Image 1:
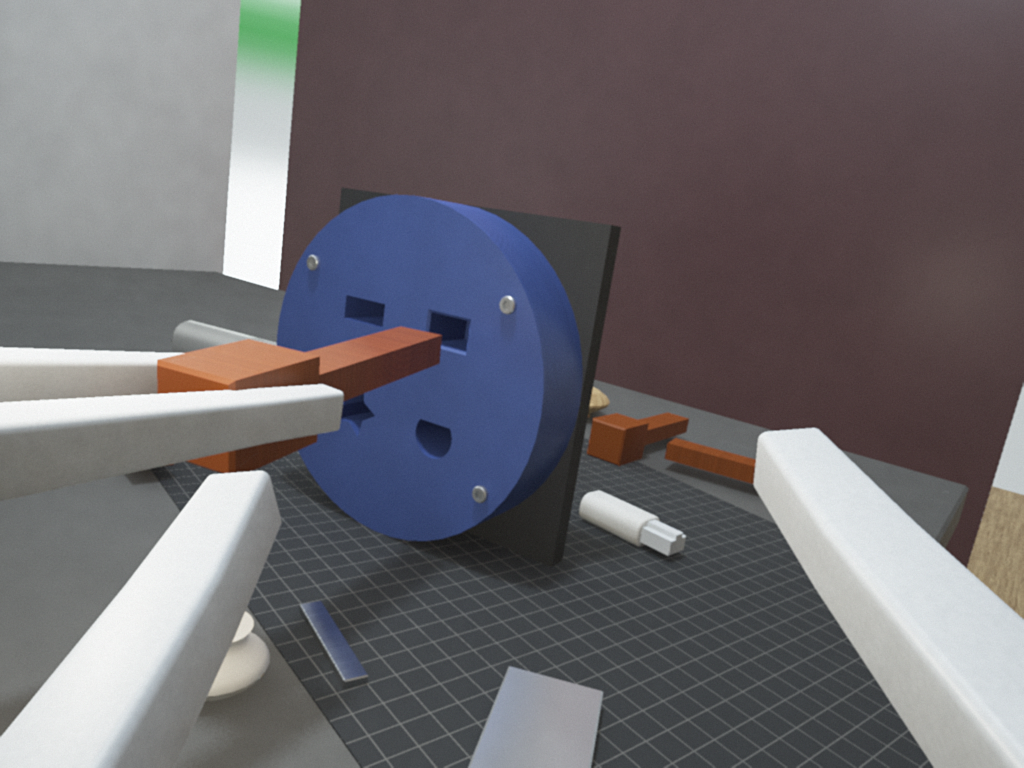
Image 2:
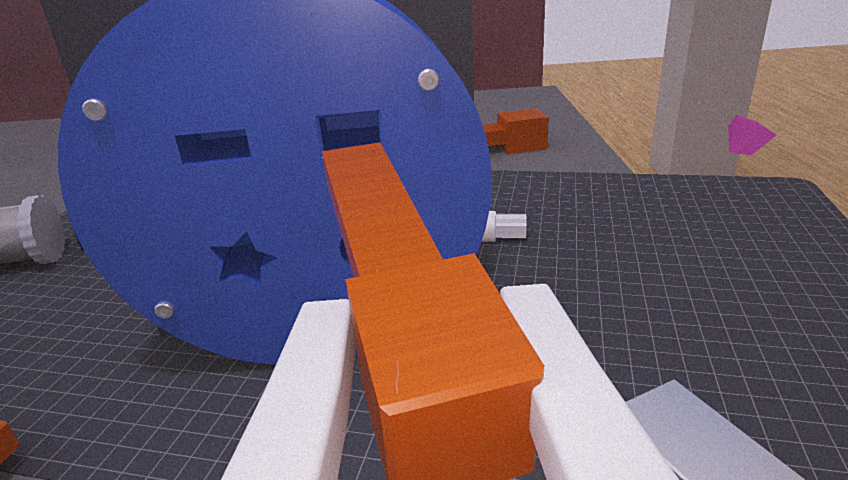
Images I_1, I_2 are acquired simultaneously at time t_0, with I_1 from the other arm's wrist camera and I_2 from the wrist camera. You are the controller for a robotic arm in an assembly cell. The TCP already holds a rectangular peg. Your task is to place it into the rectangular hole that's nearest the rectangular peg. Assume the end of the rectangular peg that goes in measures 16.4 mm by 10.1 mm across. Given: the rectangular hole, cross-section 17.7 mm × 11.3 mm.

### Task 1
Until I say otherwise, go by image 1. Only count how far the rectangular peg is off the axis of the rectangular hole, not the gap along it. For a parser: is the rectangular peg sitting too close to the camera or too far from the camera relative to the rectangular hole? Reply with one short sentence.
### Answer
It is too far from the camera.

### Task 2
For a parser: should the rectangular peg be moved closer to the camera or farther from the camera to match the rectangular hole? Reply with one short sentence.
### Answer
It should be moved closer to the camera.

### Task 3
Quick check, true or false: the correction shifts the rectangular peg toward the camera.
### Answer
True

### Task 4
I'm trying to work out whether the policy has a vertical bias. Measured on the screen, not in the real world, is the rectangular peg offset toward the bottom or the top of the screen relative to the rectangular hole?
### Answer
Bottom

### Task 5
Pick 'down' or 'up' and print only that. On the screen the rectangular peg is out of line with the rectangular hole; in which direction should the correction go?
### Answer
up

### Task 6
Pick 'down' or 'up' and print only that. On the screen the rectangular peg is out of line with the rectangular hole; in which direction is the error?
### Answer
down

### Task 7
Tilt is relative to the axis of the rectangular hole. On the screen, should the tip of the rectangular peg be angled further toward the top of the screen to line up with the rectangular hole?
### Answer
No

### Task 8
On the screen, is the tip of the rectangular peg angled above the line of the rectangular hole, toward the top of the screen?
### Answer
Yes

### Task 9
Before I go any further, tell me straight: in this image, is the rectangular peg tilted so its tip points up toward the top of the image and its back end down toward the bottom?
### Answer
Yes

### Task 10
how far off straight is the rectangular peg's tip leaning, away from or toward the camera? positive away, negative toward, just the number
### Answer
+7°

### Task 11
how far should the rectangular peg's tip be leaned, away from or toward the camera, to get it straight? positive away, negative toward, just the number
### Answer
-7°
